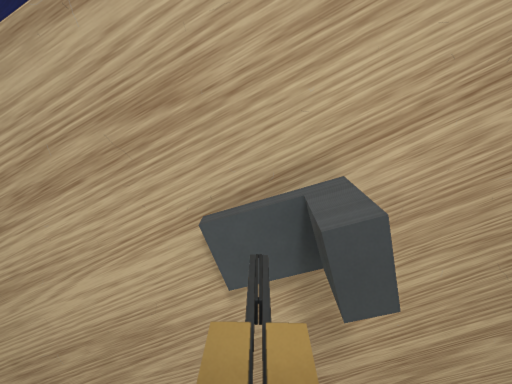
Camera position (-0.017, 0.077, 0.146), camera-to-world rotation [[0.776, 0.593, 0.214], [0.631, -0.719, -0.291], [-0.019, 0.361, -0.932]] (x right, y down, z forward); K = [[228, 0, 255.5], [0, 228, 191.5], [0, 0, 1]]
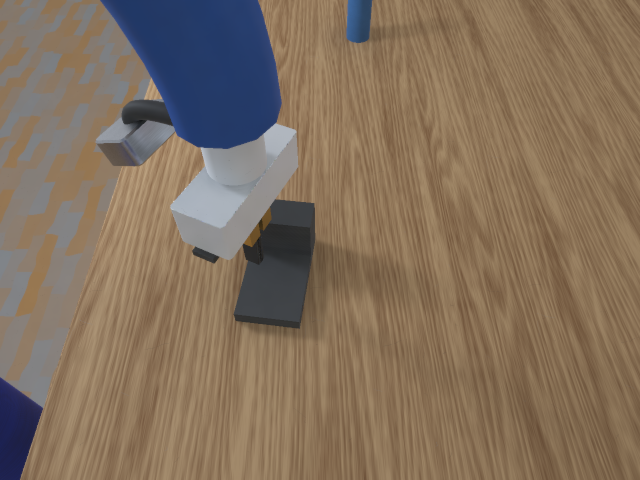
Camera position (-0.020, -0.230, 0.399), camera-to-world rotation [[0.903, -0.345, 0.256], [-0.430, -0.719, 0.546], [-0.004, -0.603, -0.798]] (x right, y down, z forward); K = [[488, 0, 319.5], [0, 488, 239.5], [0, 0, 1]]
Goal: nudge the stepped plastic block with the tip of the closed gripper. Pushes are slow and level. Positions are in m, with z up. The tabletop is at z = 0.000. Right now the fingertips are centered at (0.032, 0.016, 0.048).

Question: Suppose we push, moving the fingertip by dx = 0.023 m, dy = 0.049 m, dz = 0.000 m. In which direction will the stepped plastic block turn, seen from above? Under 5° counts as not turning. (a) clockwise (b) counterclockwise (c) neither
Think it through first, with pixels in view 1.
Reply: The push goes from (258, 264) to (360, 225).
In view 1, it goes mostly right.
The center of mass is at (311, 242). Projected to the push's height, it's at (322, 271).
The push's line passes above the center of mass.
Pushing right, above the center of mass, turns it clockwise.
Answer: a

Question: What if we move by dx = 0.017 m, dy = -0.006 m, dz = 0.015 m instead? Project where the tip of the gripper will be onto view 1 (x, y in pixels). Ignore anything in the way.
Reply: (277, 311)

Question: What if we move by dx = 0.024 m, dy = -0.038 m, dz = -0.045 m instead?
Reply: (251, 273)
